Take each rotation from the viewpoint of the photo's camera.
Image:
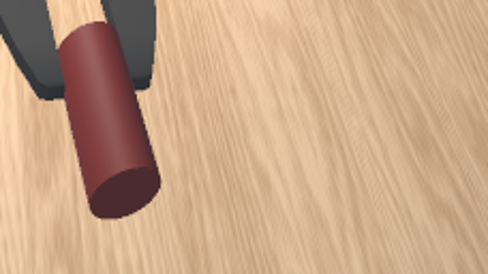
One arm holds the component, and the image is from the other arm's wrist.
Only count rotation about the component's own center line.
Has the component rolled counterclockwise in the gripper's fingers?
No
